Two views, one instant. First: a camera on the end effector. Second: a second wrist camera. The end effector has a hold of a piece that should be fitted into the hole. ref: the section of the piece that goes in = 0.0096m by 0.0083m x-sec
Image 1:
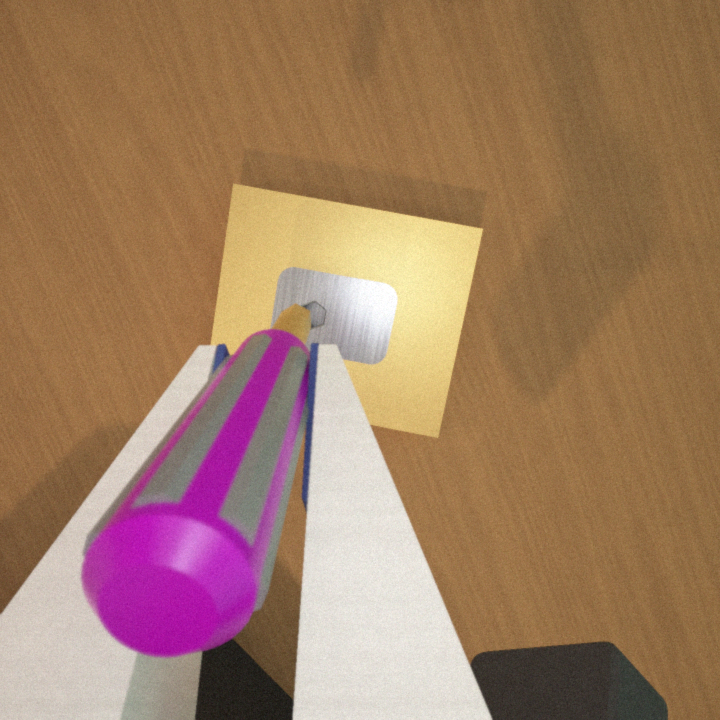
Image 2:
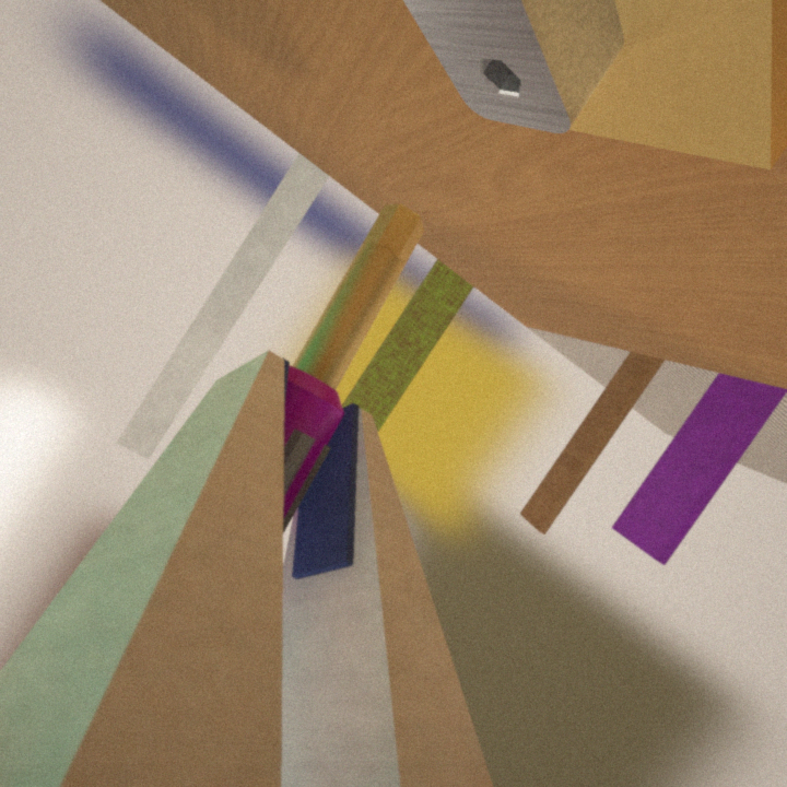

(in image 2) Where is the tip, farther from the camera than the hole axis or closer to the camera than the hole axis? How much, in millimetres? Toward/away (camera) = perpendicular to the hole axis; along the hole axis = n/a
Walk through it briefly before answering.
Tip at [405, 215], hole at [499, 77]
Gap along the axis ≈ 33.1 mm
Pushed straight in, it lands at [496, 76]
Its miss has a component of 0.9 px farther from the camera
Scale that way ≈ 2.62 px/mm
Offset = 0.9 / 2.62 = 0.3 mm
Answer: farther, 0.3 mm

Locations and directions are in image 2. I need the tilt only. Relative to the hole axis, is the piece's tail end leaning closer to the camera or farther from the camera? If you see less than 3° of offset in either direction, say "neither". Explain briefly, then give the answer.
If it were straight, the piece would be seen about 77° from end-on
It's seen about 66° from end-on
Its tail end leans 77 - 66 = 11° closer to the camera, so its tip points farther from the camera
Answer: closer

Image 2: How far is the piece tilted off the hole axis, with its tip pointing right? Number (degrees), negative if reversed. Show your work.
Tip at [405, 215]
30 mm back along its center line: [334, 341]
If it were straight, that would be at [326, 338]
The difference has a component of 8.5 px right
At about 4.99 px/mm, that's 8.5 / 4.99 = 1.7 mm
Its tail end leans asin(1.7 / 30) = 3° that way, so its tip points left
Answer: -3

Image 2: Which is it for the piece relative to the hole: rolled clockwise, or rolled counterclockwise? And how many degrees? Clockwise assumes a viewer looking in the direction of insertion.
counterclockwise, 11°

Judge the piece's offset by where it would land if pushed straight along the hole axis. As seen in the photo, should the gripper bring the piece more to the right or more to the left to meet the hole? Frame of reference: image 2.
It should bring it more to the right.

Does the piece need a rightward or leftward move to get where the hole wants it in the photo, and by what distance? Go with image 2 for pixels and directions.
Rightward, 0.7 mm
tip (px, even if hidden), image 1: [296, 318]
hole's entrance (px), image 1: [312, 315]
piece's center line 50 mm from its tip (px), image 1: [267, 380]
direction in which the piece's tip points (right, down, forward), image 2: [0.47, -0.87, 0.13]
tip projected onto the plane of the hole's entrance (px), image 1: [313, 313]

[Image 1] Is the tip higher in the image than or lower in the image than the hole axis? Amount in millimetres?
higher, 0.7 mm
